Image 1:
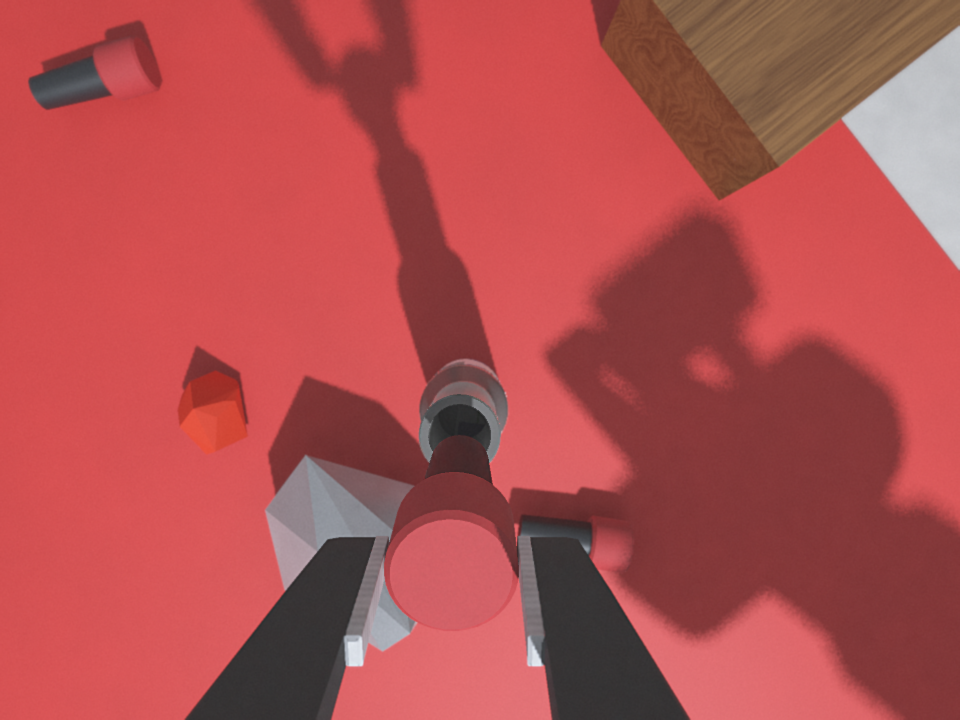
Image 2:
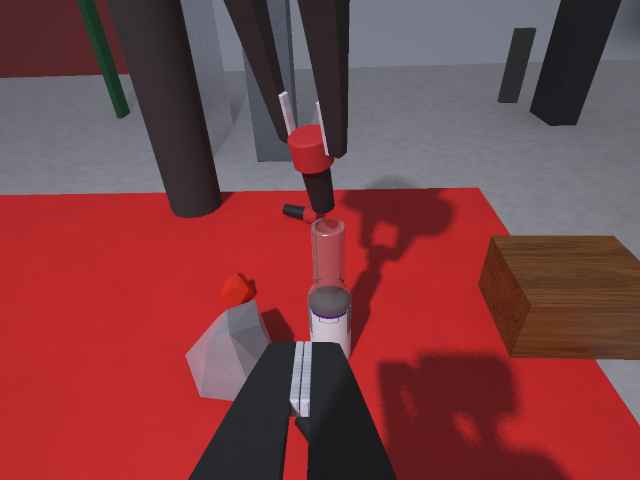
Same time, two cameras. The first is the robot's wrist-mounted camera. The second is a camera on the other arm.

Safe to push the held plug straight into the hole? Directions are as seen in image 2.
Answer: No. Tilt the held plug's rear end 8° right and 9° farther from the camera, pivoting on its leading end. Move the held plug 2.0 mm right and 2.9 mm farther from the camera. Then slide it straight in.
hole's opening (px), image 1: (459, 435)
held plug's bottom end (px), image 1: (459, 462)
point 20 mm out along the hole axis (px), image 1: (457, 450)
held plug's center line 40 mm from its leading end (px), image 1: (451, 567)
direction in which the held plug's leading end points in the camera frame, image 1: [0.00, -0.23, 0.97]
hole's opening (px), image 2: (327, 225)
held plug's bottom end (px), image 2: (323, 206)
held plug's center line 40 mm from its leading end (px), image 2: (309, 138)
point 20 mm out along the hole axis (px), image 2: (327, 193)
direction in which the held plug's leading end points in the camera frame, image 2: [0.17, 0.71, 0.68]
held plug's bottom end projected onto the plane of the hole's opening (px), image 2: (324, 228)
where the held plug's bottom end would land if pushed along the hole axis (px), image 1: (461, 450)

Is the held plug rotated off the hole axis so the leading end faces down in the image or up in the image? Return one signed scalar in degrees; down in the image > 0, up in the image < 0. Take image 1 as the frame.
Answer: -12

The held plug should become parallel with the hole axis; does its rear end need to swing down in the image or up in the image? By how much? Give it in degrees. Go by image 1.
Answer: up, 12°
